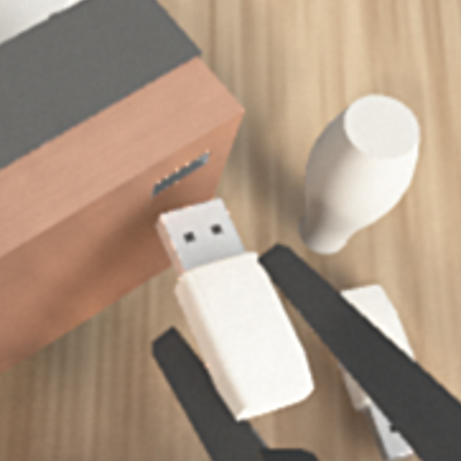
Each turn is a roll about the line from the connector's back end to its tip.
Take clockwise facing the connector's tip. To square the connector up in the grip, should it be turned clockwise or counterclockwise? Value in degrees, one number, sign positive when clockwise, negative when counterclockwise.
27
